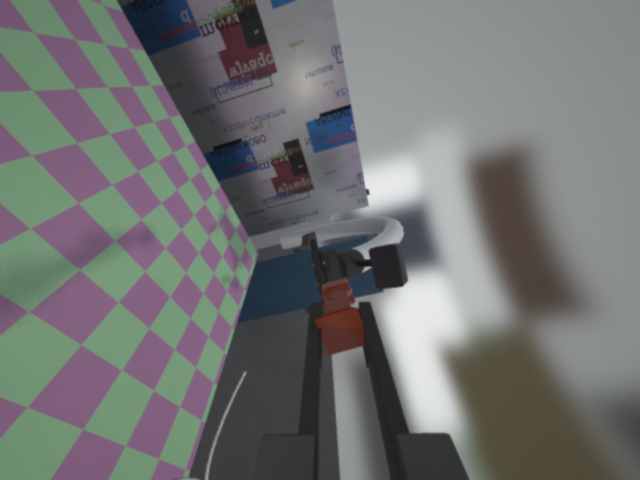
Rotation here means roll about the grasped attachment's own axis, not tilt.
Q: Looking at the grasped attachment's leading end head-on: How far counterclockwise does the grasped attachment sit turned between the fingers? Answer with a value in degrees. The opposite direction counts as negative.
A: -17
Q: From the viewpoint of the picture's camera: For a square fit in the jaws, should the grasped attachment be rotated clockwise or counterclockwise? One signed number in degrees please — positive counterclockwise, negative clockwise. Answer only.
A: -17
